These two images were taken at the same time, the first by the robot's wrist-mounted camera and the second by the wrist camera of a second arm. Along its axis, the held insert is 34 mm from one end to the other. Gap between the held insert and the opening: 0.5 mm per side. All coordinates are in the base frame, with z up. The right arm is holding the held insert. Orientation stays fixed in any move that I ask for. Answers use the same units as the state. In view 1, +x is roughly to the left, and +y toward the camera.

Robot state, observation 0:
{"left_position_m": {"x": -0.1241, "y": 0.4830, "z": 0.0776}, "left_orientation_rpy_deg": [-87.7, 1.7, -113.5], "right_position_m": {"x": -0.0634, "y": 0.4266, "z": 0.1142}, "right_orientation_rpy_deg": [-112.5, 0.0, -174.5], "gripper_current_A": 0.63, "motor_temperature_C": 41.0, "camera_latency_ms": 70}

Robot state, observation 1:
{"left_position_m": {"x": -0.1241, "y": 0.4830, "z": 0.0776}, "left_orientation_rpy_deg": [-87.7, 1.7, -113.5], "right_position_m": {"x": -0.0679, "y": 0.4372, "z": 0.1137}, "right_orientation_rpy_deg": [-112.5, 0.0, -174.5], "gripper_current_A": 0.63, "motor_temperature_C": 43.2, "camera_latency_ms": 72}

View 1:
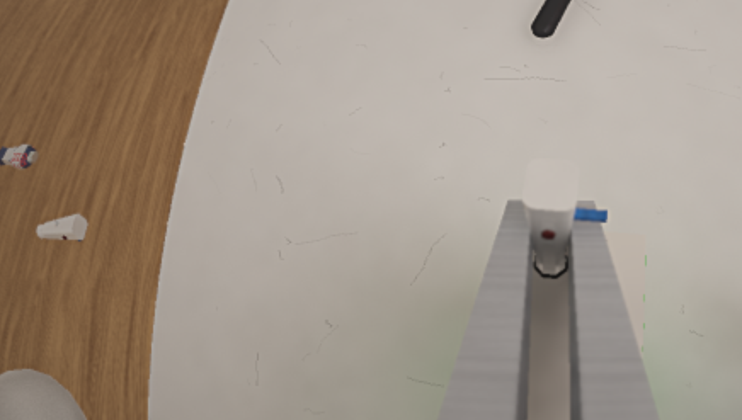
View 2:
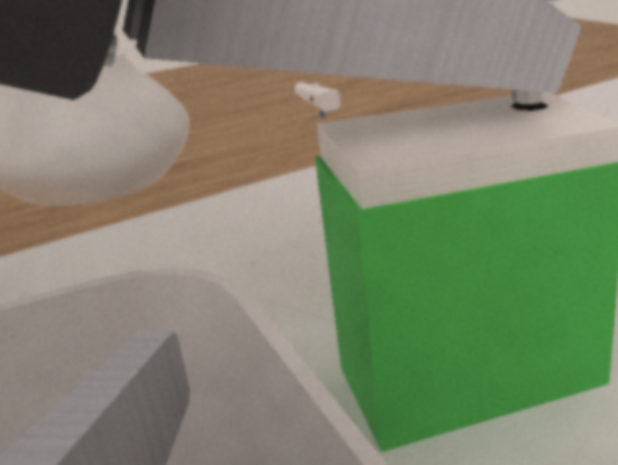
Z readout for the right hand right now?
0.1137 m
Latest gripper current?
0.63 A
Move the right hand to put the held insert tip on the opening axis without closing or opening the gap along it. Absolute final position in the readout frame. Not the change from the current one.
{"x": -0.0679, "y": 0.4367, "z": 0.1137}
